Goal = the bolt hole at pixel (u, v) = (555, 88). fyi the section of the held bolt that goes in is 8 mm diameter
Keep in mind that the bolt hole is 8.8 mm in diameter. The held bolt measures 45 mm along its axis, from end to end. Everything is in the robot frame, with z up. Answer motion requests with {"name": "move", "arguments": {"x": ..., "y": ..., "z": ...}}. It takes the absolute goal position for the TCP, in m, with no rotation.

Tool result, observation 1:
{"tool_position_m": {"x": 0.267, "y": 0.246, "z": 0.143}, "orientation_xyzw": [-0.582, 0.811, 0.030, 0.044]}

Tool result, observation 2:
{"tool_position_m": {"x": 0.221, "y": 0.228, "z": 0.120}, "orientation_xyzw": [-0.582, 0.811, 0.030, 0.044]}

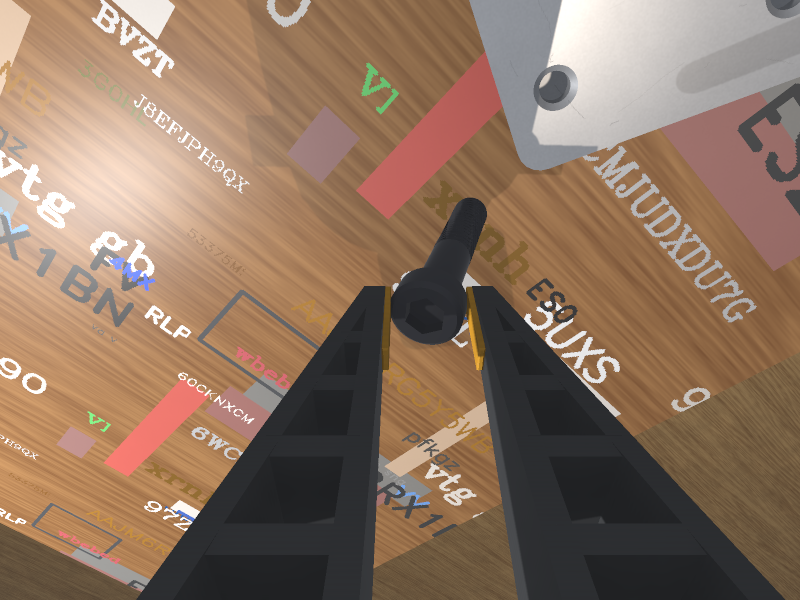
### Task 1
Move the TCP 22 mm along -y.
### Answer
{"name": "move", "arguments": {"x": 0.221, "y": 0.206, "z": 0.120}}
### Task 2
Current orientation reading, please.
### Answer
[-0.582, 0.811, 0.030, 0.044]
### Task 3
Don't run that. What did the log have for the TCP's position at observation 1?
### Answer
{"x": 0.267, "y": 0.246, "z": 0.143}
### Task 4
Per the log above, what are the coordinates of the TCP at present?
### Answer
{"x": 0.221, "y": 0.228, "z": 0.120}
